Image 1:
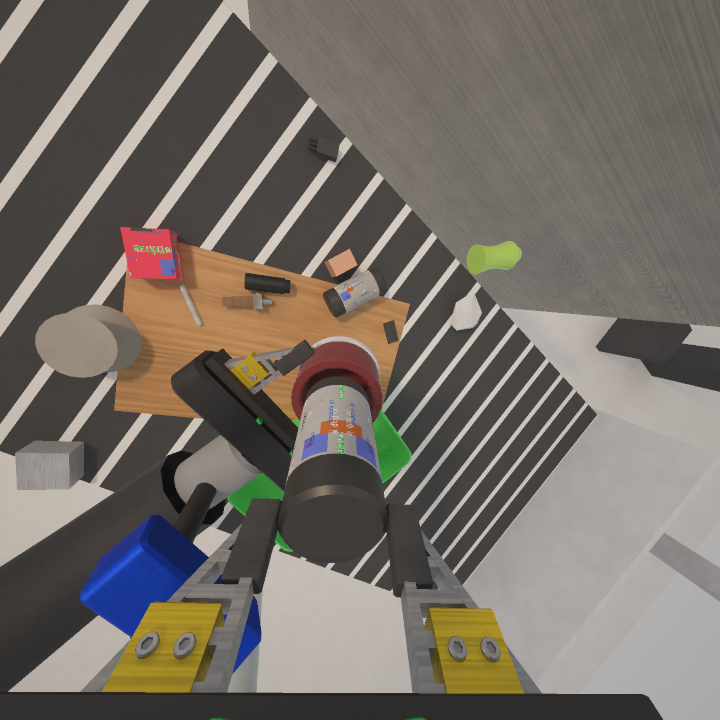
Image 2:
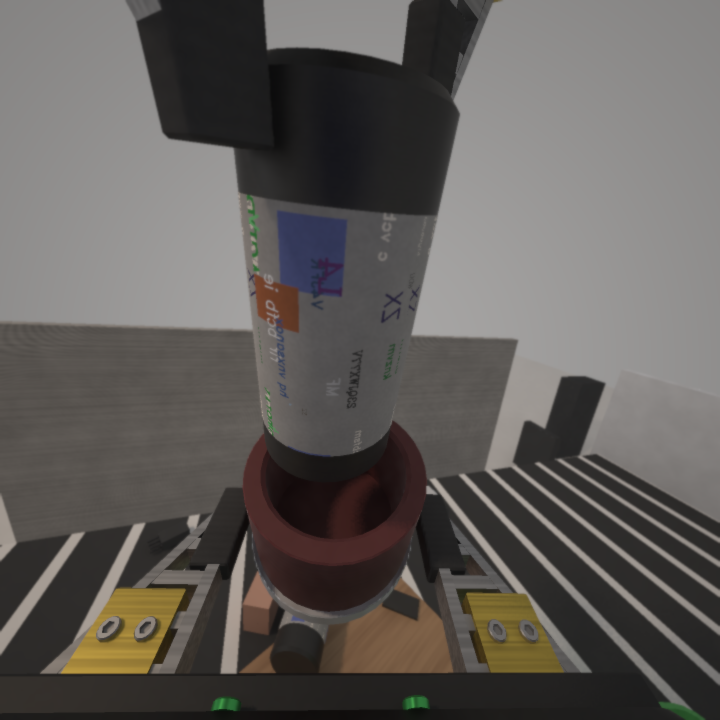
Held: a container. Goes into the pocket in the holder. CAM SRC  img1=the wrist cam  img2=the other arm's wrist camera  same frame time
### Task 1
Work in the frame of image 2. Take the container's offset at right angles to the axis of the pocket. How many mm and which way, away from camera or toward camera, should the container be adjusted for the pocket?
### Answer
3.5 mm toward the camera.
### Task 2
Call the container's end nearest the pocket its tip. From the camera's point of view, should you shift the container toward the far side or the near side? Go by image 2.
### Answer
The near side
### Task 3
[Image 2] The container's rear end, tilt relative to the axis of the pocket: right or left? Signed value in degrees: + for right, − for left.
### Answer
1.3
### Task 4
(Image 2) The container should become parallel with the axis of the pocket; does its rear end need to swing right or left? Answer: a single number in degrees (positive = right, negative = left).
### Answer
-1.3
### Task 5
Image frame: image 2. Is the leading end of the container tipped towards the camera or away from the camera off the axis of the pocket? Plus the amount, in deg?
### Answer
1.6° towards
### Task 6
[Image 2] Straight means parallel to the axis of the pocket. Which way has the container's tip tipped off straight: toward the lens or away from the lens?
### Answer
Toward the lens, by 1.6°.
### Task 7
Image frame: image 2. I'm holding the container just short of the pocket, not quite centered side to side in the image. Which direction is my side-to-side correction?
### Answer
Rightward.
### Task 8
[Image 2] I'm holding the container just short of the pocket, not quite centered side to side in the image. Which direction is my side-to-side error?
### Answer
Leftward.
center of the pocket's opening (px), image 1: (337, 401)
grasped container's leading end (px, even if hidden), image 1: (337, 403)
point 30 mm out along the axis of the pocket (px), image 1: (334, 430)
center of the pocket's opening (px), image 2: (337, 461)
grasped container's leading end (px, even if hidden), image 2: (327, 432)
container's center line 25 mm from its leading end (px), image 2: (331, 367)
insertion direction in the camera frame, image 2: [-0.08, 0.83, 0.55]
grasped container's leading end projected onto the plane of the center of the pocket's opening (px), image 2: (327, 452)
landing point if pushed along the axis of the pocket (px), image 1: (337, 394)
